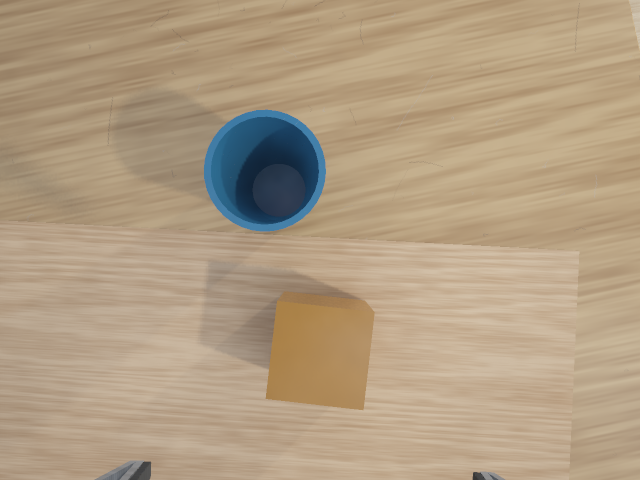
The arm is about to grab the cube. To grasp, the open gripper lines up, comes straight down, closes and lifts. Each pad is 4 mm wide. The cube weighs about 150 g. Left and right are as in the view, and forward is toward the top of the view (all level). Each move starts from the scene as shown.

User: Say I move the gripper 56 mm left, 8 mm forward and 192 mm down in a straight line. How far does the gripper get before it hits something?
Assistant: About 149 mm

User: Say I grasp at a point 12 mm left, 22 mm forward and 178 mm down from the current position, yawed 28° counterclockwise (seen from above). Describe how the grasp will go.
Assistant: It slips out as the fingers close.

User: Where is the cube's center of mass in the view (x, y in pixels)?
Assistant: (320, 344)
